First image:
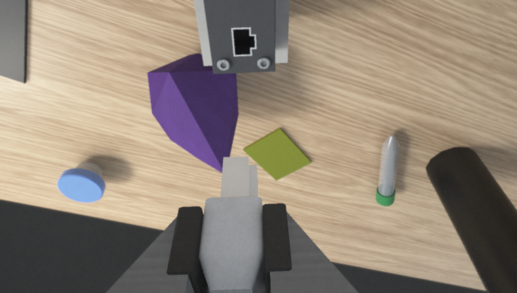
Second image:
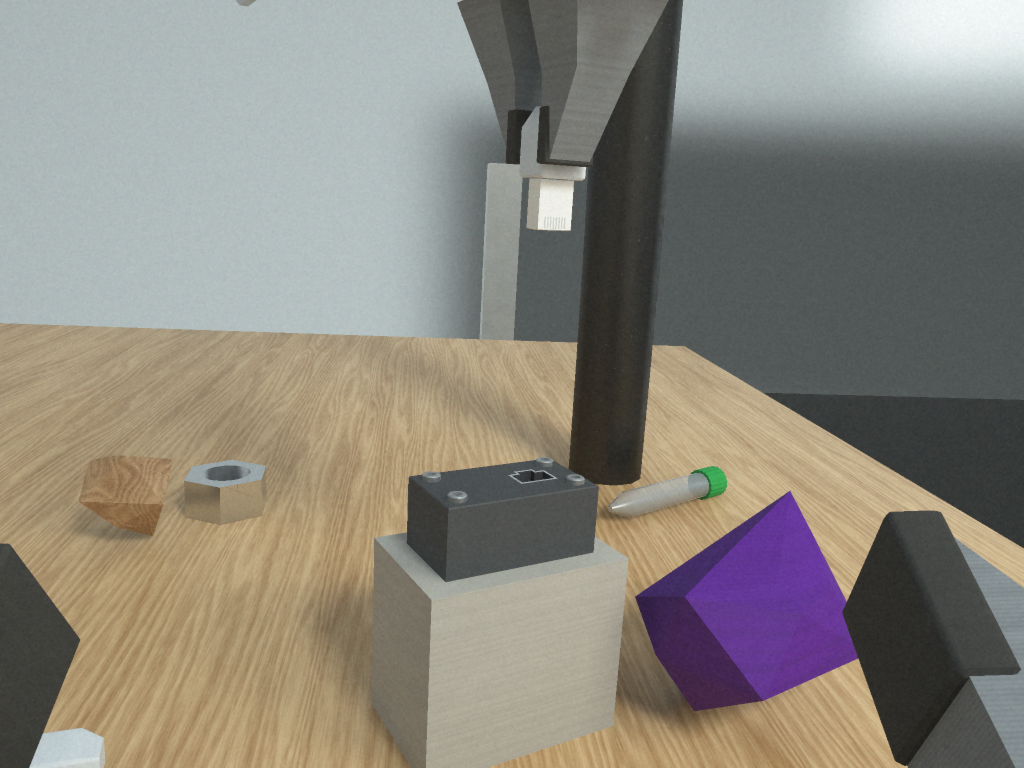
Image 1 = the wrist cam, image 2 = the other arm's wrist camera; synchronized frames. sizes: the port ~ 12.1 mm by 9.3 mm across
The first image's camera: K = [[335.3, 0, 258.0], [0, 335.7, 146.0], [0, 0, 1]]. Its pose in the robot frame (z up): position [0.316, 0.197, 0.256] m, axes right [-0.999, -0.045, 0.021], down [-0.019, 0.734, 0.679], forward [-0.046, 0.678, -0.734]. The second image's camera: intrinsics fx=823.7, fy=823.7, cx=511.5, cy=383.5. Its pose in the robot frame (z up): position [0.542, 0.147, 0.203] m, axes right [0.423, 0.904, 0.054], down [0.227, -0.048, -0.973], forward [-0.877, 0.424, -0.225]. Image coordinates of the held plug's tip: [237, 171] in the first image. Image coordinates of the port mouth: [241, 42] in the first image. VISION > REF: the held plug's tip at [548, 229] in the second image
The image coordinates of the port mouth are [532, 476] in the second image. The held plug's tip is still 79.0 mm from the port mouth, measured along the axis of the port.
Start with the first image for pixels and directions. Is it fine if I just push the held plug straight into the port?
Yes. It's lined up and straight, so slide it straight in.
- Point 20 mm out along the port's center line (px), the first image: [241, 64]
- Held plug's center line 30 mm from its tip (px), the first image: [234, 275]
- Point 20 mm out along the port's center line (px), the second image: [536, 417]
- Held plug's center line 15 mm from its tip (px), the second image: [551, 178]
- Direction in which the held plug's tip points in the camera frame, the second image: [-0.06, 0.97, 0.22]
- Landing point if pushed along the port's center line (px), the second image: [532, 476]
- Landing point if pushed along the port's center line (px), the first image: [241, 42]
